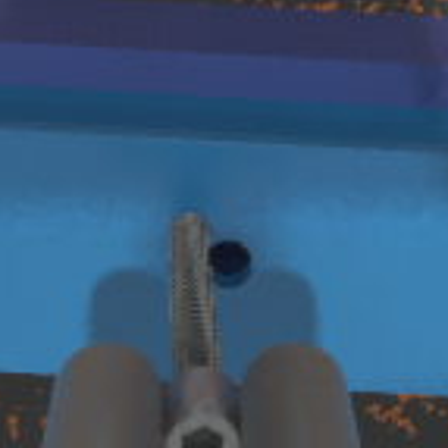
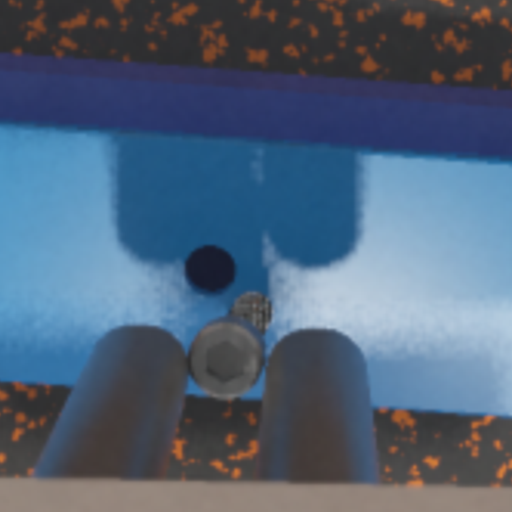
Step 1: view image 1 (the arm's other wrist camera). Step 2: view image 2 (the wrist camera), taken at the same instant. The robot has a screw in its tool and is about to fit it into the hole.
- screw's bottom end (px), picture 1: [187, 229]
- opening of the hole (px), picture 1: [228, 264]
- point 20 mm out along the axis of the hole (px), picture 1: [234, 401]
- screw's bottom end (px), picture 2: [253, 311]
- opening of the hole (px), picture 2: [210, 270]
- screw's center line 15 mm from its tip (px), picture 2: [238, 337]
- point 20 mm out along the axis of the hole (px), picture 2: [196, 318]
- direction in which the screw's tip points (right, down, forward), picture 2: [0.07, -0.08, 0.99]
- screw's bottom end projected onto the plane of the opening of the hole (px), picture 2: [253, 310]
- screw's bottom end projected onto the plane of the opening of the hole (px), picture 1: [187, 227]

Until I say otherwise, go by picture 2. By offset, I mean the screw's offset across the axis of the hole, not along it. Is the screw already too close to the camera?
No

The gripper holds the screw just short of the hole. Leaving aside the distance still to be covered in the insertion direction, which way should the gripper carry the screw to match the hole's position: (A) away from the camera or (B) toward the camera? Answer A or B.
B

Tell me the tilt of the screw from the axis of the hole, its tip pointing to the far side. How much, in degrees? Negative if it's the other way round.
4

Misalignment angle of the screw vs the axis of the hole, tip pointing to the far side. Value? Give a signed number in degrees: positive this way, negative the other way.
4

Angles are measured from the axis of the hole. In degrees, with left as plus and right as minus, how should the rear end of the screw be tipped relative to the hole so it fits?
-5°

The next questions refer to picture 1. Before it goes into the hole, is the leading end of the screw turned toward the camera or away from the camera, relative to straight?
toward
